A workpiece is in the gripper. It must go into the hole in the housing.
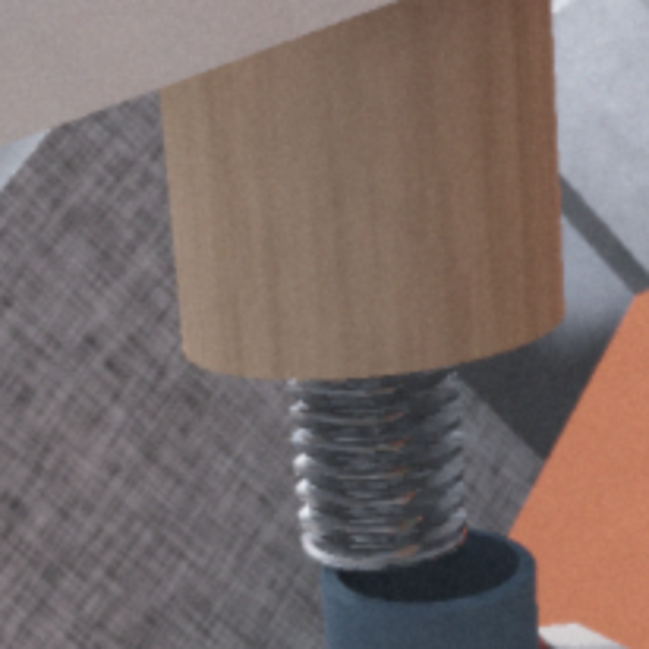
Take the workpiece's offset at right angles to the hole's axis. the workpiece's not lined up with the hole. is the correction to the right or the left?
to the right
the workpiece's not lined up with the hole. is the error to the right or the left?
to the left
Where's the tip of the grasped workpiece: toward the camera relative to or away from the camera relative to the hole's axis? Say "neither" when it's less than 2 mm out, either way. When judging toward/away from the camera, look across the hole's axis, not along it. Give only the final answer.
Away
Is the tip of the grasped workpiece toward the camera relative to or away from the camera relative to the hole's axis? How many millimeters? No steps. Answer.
Away, 5.9 mm
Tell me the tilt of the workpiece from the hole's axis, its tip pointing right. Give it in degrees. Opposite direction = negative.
0
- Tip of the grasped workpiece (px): (383, 541)
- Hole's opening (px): (426, 564)
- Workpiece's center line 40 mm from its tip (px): (353, 99)
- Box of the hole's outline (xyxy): [335, 530, 519, 602]
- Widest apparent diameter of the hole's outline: 185 px
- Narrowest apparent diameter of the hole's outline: 72 px
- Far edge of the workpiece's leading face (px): (383, 513)
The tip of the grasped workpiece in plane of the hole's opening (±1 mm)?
Yes
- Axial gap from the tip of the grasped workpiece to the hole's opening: 0.2 mm
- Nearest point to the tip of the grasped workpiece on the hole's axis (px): (426, 562)
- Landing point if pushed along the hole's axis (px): (384, 542)
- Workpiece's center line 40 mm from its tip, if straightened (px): (353, 99)
